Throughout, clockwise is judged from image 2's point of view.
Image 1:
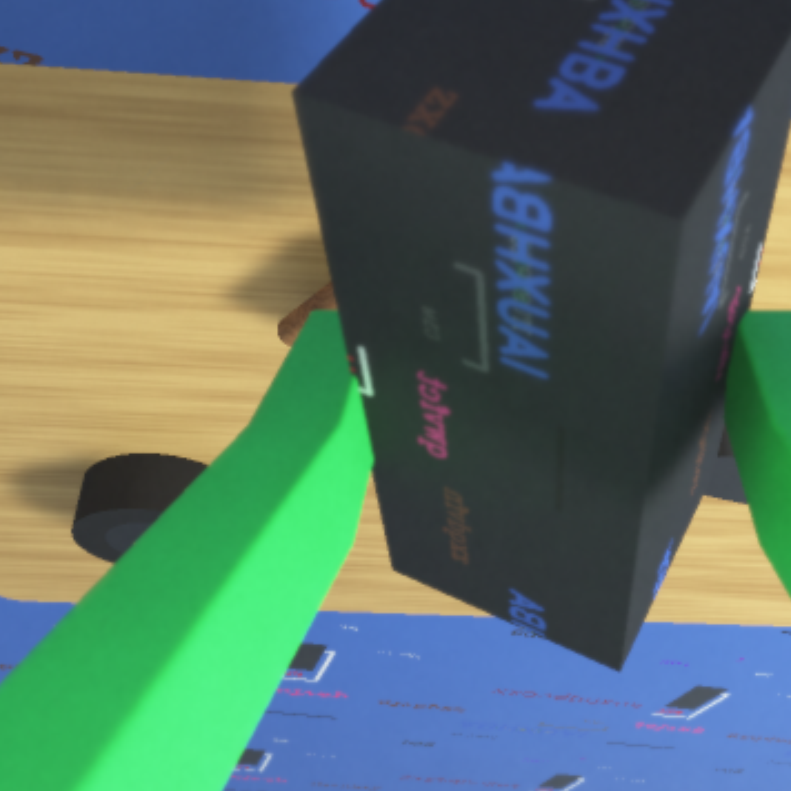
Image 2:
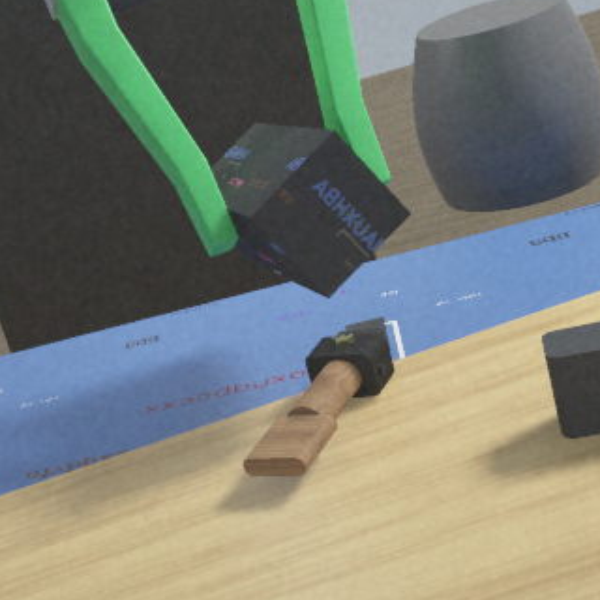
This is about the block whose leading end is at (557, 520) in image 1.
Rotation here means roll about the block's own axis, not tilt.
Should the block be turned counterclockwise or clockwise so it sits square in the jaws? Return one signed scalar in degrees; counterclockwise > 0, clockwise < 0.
-26
